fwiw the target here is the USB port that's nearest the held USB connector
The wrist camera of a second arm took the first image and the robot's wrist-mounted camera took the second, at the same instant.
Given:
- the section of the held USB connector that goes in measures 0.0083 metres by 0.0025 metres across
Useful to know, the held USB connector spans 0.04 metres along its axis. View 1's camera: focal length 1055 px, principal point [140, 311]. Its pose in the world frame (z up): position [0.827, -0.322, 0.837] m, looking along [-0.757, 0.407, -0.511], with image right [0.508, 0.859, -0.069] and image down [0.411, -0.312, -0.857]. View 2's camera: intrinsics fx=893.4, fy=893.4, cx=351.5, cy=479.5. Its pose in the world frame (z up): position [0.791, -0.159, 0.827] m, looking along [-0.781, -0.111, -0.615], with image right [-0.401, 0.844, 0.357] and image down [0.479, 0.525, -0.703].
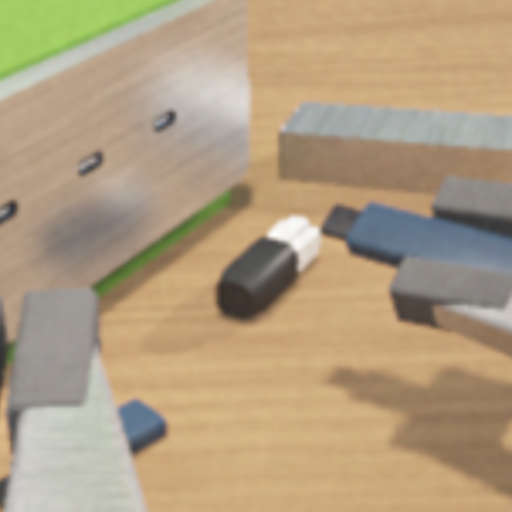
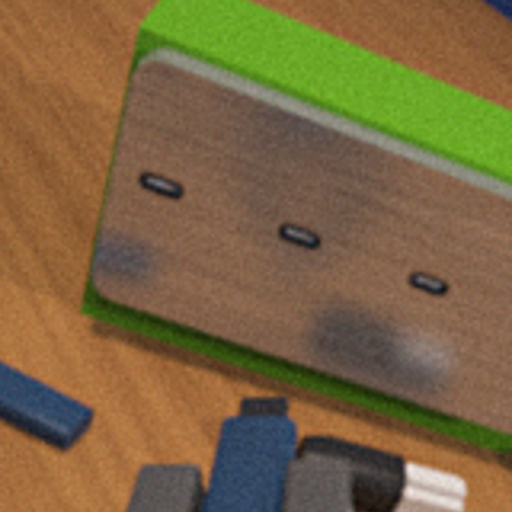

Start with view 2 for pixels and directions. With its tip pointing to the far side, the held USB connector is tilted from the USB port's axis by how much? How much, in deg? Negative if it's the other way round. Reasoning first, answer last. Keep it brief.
If it were straight, the held USB connector would be seen about 36° from end-on
It's seen about 39° from end-on
Its tail end leans 39 - 36 = 3° to the far side, so its tip points to the near side
=> -3

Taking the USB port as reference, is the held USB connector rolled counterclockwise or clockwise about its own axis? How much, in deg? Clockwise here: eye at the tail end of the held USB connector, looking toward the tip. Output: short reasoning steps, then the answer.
Across its tip, its midline runs from [241, 401] to [289, 401]
Matched to the USB port, that would run from [241, 393] to [288, 408]
So it's rolled about 23° counterclockwise
=> 23 deg counterclockwise

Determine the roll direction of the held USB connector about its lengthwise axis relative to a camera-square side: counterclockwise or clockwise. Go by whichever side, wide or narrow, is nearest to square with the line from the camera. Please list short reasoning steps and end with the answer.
Across its tip, its midline runs from [241, 401] to [289, 401]
Square to the camera, that would run from [241, 396] to [289, 405]
So it's rolled about 14° counterclockwise
=> Counterclockwise
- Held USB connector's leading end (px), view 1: [327, 218]
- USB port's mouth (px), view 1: [90, 163]
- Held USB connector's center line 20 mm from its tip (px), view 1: [419, 244]
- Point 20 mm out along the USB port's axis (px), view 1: [159, 179]
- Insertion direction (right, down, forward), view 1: [-0.81, -0.25, 0.53]
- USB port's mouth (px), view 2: [299, 236]
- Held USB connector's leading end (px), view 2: [265, 401]
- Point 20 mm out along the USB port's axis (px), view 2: [292, 280]
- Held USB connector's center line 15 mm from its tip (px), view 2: [254, 461]
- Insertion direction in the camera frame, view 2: [0.03, -0.65, 0.76]
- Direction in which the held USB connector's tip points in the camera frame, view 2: [0.05, -0.69, 0.72]
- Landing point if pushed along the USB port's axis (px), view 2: [295, 234]
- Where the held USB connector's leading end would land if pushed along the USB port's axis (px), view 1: [88, 164]
